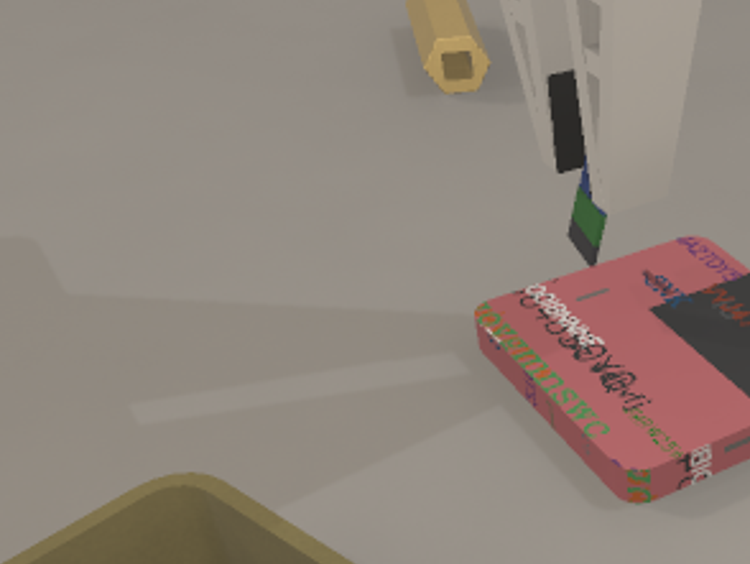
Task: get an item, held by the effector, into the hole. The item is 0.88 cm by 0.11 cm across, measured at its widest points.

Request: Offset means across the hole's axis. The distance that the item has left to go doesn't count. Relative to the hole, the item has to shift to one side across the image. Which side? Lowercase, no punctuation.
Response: right
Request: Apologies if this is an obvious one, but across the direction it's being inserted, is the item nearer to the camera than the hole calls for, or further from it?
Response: nearer
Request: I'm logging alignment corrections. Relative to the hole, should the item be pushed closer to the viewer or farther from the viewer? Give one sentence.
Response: It should be pushed farther from the viewer.
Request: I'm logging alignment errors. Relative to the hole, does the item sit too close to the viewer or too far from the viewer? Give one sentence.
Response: It sits too close to the viewer.
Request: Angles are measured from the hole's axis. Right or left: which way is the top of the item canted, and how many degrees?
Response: Right, 15 degrees
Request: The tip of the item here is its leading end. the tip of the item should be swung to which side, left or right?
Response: right
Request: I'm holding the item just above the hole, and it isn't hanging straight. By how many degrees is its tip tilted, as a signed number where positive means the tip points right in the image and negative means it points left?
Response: -15°
